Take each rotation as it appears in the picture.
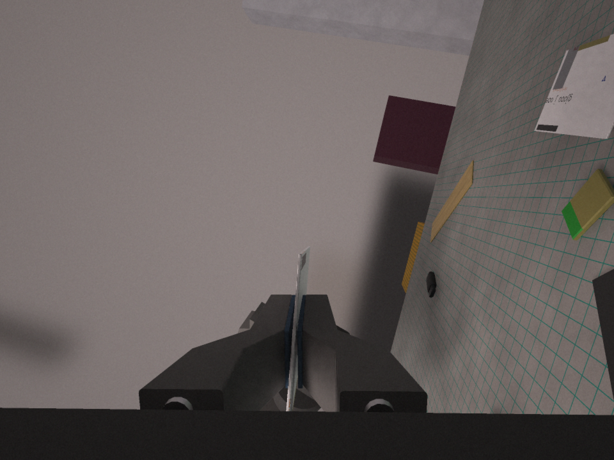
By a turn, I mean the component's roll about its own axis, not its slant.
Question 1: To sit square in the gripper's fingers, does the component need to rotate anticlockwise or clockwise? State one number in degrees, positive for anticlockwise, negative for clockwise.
+5
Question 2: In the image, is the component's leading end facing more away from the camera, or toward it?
away
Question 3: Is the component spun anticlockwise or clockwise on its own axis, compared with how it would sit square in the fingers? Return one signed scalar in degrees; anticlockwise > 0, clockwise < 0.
-5
